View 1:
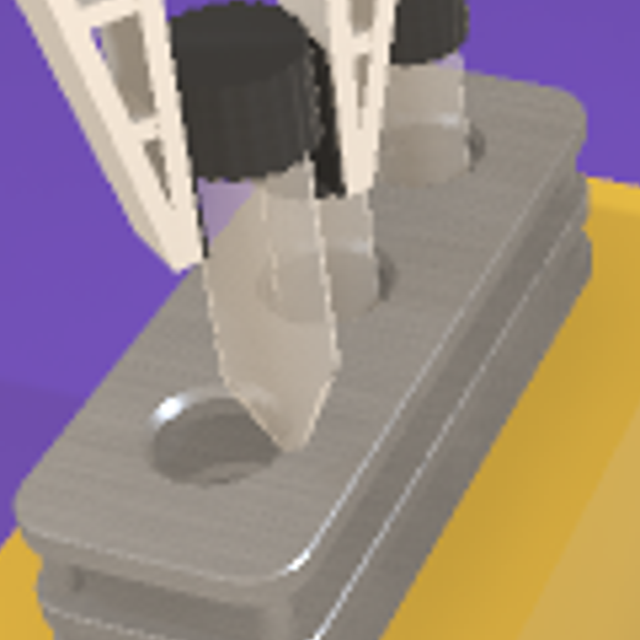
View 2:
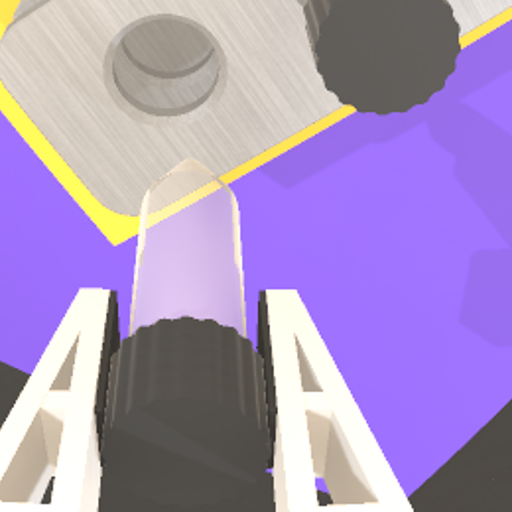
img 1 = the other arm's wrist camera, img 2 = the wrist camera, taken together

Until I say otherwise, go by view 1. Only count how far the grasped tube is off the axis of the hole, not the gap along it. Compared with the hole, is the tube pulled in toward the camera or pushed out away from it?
Pulled in
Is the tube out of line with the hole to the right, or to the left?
right
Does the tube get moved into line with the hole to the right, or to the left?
left
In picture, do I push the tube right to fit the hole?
No
